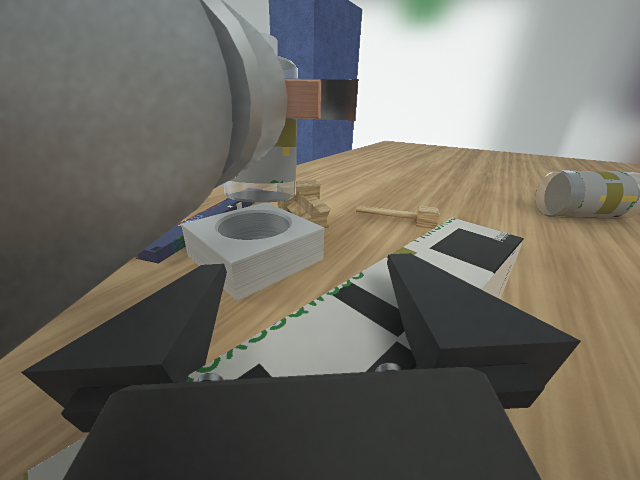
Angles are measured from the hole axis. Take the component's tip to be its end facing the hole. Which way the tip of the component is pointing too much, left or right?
It points too much to the left.
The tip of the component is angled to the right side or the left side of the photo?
It is angled to the left side.
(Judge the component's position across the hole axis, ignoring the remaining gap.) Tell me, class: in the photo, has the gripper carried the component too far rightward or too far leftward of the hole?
It has carried it too far rightward.
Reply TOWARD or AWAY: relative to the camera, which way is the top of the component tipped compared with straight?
AWAY
